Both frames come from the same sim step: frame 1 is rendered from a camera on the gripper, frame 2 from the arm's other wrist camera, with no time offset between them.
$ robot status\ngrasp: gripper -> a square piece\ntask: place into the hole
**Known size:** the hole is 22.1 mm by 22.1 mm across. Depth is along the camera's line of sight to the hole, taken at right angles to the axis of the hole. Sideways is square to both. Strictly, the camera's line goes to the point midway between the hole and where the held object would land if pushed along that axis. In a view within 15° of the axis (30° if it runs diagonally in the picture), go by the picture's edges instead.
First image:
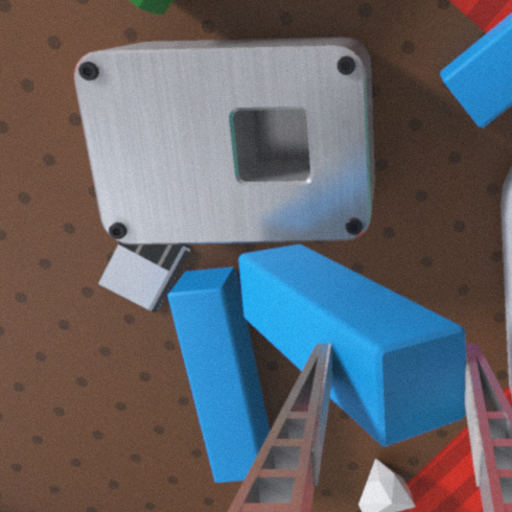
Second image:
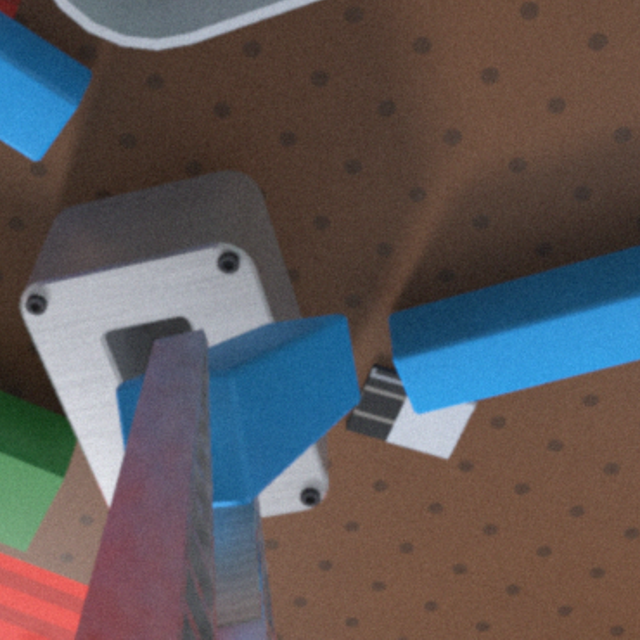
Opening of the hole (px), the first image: [271, 147]
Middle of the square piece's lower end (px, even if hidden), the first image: [273, 280]
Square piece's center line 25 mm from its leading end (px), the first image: [305, 303]
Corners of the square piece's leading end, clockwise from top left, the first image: [240, 256], [300, 246], [304, 304], [246, 316]
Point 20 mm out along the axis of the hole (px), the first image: [258, 163]
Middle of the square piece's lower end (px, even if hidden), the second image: [311, 362]
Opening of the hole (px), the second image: [157, 361]
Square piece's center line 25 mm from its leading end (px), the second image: [282, 380]
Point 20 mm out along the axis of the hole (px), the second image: [146, 415]
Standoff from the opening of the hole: 11.3 mm
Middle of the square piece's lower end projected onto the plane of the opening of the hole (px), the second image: [311, 333]
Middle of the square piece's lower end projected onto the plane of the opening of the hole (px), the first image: [280, 266]
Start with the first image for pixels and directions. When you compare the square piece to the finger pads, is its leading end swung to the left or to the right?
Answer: Left
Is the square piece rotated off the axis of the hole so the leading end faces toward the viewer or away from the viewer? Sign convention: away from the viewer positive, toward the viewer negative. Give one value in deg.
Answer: 24
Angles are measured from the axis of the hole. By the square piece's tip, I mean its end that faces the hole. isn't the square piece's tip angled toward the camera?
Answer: no
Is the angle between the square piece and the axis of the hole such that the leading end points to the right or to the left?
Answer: Left
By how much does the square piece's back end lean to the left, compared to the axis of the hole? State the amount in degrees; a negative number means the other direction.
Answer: -22
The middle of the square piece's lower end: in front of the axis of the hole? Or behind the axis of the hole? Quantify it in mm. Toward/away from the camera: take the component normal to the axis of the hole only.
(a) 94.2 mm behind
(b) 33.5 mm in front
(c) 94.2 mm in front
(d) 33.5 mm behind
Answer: d
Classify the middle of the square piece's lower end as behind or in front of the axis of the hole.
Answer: Behind
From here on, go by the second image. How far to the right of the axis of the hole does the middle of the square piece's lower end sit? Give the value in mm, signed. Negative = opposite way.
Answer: 36.7
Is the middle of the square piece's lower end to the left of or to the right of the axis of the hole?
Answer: Right
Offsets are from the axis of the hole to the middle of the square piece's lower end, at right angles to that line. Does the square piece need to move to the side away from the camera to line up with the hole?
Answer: Yes
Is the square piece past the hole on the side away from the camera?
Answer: No
